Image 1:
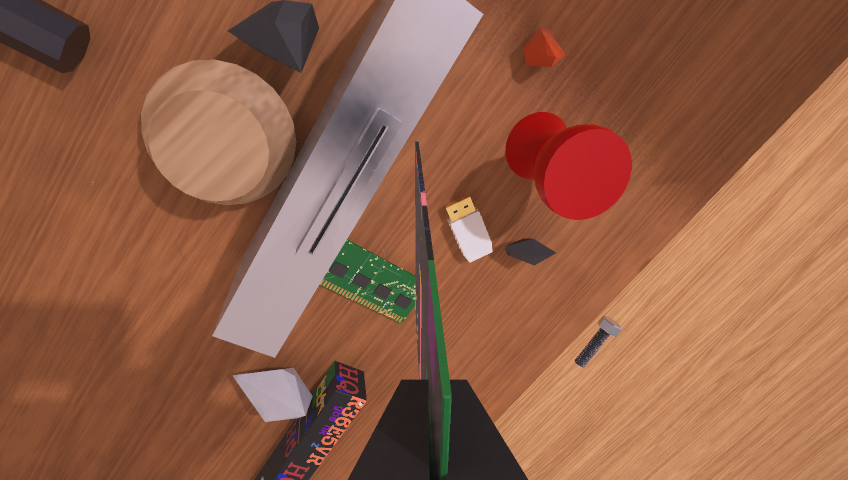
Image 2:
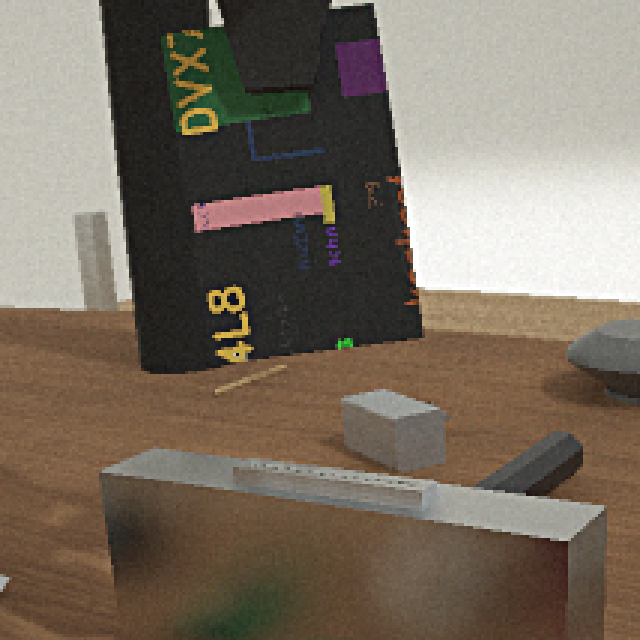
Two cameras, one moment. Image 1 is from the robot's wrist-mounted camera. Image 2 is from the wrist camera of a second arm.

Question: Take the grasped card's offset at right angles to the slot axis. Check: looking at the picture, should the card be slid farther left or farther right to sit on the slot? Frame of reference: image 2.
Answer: Farther right

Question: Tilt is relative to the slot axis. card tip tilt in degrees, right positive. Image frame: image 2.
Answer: 3

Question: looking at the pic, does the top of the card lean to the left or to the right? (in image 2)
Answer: left

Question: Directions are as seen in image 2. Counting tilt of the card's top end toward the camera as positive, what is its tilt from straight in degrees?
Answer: -8°

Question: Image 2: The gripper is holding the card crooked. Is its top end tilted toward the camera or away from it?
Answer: away

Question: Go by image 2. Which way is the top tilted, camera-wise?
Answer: Away from the camera.

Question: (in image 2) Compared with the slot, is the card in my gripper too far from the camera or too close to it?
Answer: It's too close to the camera.

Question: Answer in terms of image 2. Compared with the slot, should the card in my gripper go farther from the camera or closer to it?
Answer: It should go farther from the camera.
